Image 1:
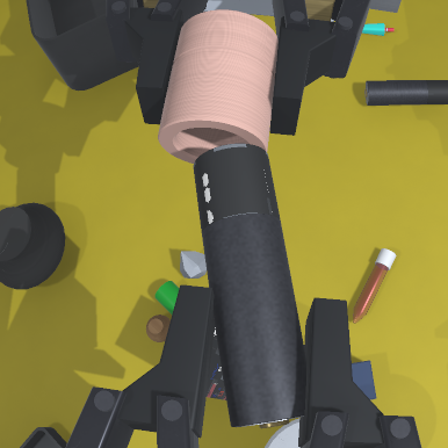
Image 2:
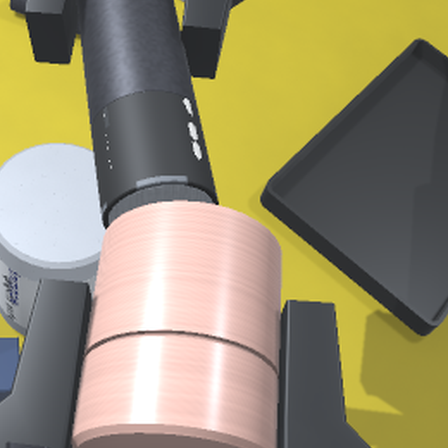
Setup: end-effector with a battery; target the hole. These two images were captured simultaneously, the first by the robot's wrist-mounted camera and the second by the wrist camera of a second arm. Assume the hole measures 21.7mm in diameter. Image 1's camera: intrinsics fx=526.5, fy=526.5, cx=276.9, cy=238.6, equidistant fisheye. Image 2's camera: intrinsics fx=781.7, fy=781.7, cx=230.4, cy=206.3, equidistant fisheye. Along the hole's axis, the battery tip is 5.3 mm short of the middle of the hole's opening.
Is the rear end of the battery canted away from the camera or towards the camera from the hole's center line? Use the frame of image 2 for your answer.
Towards
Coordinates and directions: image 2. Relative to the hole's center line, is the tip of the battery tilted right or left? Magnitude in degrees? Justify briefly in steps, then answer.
Tip at (161, 215)
50 mm back along its center line: (127, 17)
If it were straight, that would be at (187, 26)
The difference has a component of 59.6 px left
At about 4.62 px/mm, that's 59.6 / 4.62 = 12.9 mm
Its rear end leans asin(12.9 / 50) = 15° that way, so its tip points right
=> Right, 15°
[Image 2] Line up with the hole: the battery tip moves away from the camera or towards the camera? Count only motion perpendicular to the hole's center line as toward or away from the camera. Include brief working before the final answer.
Image 2: tip at (161, 215), hole at (192, 252)
Image 1: tip at (230, 161), hole at (212, 146)
Let g be the gap along the axis, d the offset away from image 2's camera, and s the offset to the right in image 2
s ≈ -6.2 mm
In image 2 it looks 5.9 mm out along the axis: 0.85 g - 0.52 d - 0.01 s = 5.9
In image 1 it looks 3.4 mm out along the axis: 0.91 g + 0.42 d + 0.06 s = 3.4
Solving: g = 5.3 mm, d = -2.5 mm
=> Away
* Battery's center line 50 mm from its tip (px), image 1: (260, 341)
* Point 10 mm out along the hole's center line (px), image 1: (207, 178)
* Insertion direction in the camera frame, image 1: [0.09, -0.96, 0.28]
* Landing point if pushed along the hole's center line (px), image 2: (157, 240)
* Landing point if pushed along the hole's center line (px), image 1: (233, 144)
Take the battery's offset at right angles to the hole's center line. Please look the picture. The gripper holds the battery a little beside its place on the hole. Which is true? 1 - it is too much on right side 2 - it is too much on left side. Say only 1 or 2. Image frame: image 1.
1
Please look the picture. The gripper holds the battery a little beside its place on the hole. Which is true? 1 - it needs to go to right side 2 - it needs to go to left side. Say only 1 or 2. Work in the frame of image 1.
2
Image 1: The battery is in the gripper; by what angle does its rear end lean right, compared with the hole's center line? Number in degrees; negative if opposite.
14
